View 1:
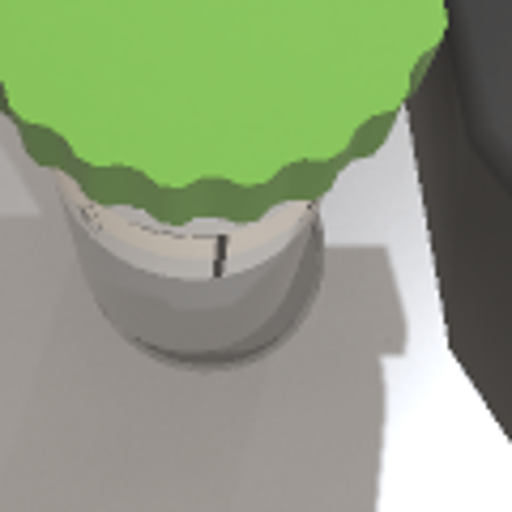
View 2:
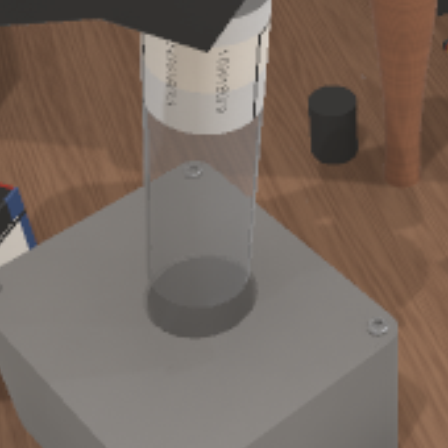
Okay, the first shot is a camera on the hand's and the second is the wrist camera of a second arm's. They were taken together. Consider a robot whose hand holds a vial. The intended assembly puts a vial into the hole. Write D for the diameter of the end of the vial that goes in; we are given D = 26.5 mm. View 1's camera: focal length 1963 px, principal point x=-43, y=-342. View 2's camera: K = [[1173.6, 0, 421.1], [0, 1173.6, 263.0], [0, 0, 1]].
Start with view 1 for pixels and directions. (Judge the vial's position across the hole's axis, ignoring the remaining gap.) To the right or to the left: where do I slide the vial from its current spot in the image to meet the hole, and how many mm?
To the right, 1 mm
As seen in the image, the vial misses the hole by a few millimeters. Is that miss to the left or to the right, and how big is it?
To the left, 1 mm
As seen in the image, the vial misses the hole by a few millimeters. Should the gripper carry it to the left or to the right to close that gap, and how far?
To the right, 1 mm
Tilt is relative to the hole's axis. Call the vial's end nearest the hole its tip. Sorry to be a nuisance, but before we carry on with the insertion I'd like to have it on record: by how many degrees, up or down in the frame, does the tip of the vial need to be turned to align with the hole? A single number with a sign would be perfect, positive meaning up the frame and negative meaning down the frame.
+7.4°
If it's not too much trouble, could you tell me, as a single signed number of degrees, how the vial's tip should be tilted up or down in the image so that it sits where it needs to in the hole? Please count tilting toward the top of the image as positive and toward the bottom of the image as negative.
+7.4°
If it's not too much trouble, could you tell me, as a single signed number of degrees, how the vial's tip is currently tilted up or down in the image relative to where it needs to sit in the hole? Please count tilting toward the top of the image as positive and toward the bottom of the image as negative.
-7.4°
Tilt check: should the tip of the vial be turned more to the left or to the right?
right
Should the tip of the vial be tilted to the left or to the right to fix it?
The tip should be tilted to the right.
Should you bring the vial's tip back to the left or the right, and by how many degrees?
The right, 3.9°
